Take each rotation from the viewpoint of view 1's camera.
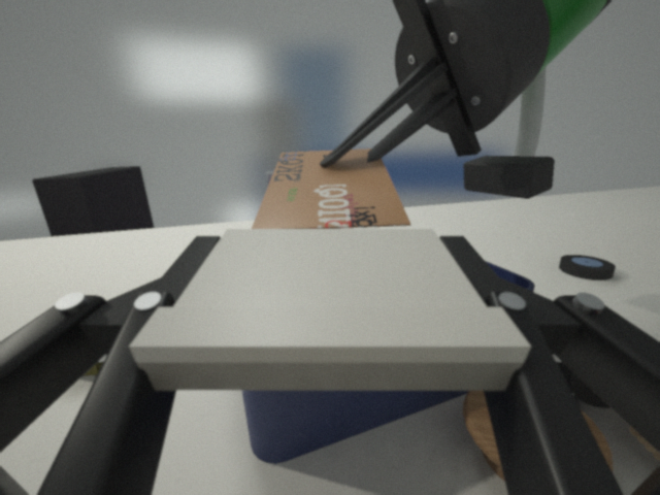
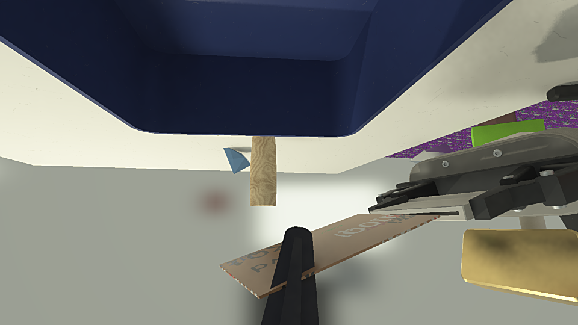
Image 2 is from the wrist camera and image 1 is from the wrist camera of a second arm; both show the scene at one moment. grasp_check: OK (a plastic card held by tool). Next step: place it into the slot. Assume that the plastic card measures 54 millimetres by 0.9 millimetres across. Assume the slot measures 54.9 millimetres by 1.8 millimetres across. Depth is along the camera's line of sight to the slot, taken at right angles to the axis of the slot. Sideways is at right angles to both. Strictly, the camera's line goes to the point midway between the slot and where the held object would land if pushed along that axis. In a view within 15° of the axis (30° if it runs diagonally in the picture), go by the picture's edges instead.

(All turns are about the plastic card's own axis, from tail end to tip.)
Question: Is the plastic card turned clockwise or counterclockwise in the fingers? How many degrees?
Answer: 30° clockwise
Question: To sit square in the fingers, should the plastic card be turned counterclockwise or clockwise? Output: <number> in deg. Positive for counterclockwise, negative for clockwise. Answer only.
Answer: +30
